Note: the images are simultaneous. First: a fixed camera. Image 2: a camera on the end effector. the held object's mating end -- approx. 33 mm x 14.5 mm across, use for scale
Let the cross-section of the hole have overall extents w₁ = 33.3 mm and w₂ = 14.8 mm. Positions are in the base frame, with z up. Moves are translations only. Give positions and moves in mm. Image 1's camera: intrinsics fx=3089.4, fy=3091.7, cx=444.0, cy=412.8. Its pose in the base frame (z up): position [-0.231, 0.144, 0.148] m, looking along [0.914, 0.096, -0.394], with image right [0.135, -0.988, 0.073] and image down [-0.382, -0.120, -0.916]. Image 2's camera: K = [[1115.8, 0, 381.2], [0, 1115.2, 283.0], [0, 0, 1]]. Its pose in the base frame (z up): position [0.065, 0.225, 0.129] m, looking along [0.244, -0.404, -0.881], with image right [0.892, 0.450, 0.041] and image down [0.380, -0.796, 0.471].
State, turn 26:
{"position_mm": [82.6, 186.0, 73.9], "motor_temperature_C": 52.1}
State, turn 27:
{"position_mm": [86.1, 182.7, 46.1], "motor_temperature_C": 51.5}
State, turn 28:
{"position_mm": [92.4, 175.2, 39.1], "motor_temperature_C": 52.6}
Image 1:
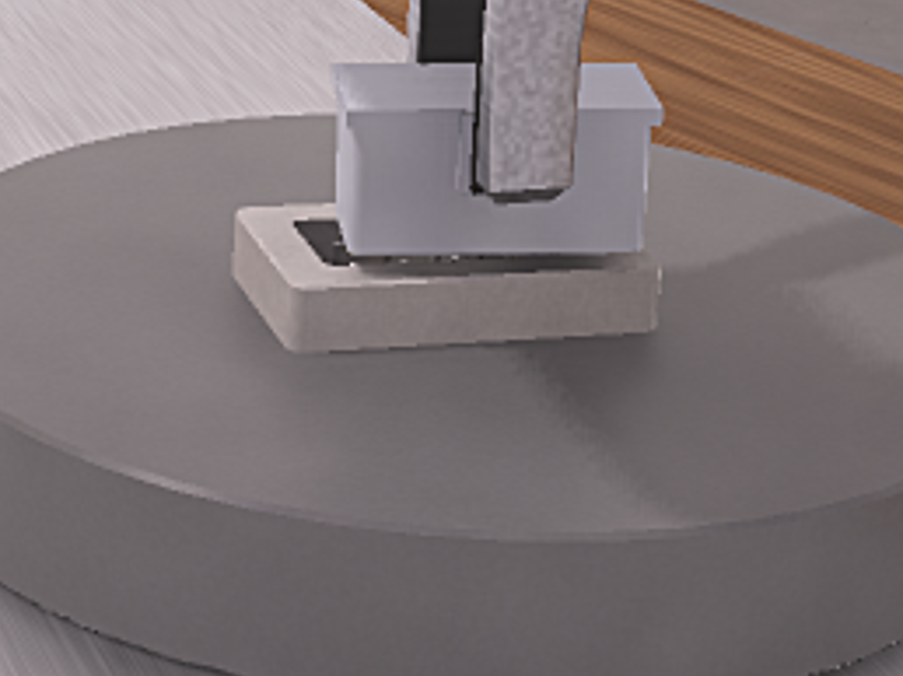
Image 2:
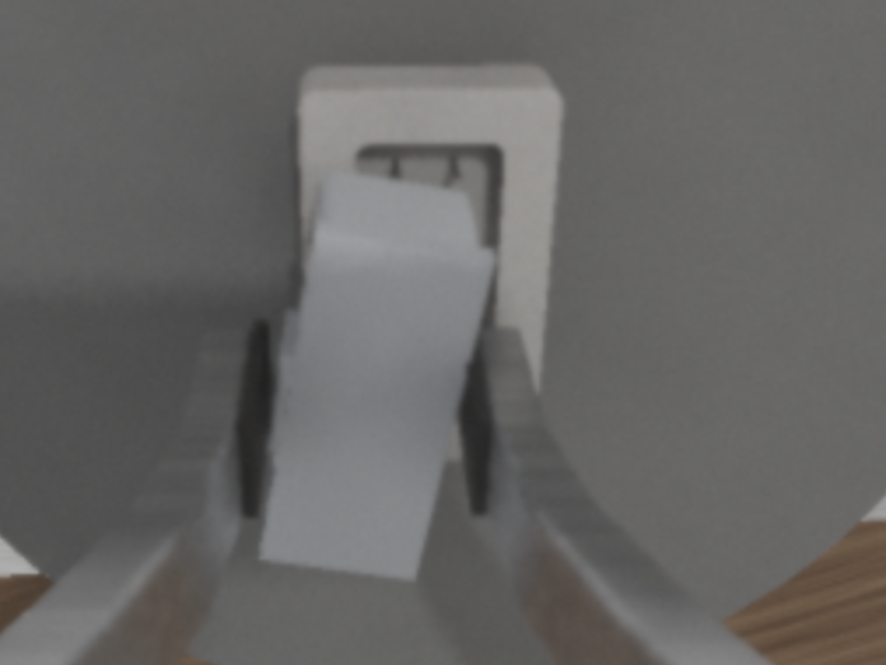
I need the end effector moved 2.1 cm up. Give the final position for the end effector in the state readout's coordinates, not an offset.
[92.4, 175.2, 60.1]
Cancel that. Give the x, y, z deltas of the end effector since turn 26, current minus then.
[9.8, -10.8, -34.8]
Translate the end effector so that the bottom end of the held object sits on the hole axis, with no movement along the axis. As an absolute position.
[96.8, 180.1, 39.1]
